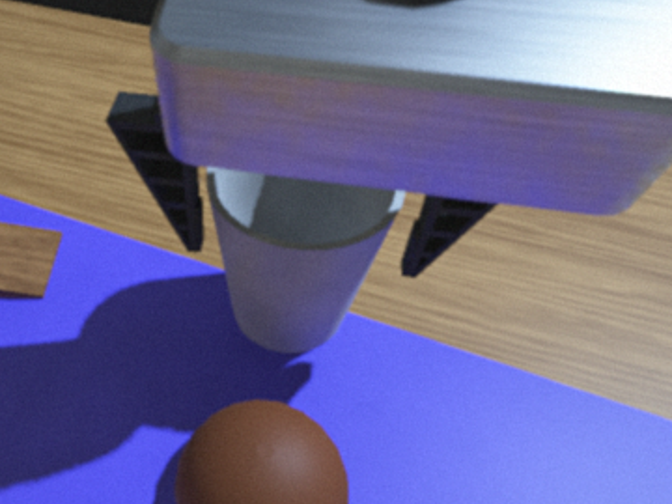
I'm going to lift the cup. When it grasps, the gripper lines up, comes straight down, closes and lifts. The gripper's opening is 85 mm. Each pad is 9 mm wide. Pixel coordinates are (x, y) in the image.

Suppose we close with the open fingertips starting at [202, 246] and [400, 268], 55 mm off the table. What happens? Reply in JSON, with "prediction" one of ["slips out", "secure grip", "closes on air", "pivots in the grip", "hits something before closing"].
{"prediction": "secure grip"}
